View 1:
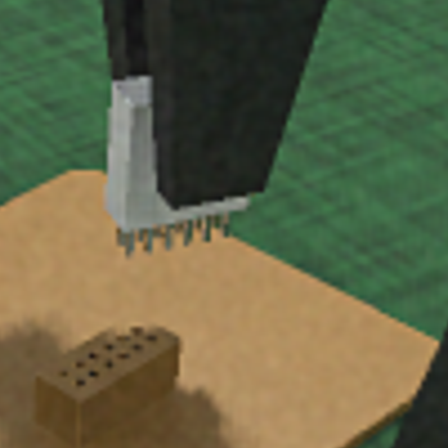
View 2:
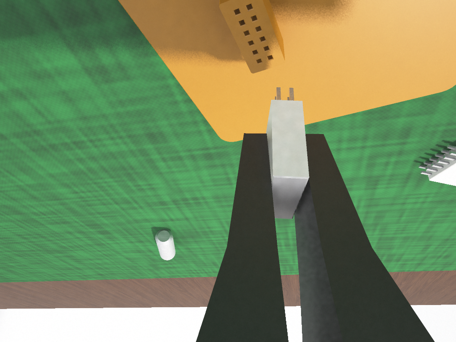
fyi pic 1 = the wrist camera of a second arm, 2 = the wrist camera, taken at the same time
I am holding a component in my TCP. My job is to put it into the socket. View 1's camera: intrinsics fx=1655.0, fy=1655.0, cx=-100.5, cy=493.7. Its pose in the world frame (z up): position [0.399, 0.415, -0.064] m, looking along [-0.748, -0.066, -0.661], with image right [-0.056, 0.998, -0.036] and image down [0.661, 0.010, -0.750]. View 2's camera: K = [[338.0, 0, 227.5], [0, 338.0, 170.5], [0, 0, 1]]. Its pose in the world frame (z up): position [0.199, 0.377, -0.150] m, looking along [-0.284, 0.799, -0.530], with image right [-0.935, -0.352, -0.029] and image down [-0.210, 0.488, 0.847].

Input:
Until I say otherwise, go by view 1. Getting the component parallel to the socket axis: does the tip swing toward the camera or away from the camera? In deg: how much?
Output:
Toward, 1 degree
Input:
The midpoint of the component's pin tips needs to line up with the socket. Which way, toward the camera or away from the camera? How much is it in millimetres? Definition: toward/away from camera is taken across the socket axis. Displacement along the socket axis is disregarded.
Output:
Toward, 13.8 mm
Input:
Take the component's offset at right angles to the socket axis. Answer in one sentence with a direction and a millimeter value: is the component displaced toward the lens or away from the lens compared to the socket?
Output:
It is displaced 13.8 mm away from the lens.
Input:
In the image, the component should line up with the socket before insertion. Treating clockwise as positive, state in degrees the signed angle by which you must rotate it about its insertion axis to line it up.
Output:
-24°
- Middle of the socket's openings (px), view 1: (108, 355)
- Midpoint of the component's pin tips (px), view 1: (172, 240)
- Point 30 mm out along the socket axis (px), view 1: (118, 201)
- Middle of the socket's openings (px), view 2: (254, 36)
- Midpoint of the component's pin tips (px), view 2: (280, 110)
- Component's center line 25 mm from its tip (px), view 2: (283, 184)
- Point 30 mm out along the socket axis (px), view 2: (256, 117)
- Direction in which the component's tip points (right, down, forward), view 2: [0.05, -0.84, 0.53]
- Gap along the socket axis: 14.7 mm
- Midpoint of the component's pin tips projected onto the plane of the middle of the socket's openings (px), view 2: (277, 76)
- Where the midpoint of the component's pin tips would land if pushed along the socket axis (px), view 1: (166, 311)
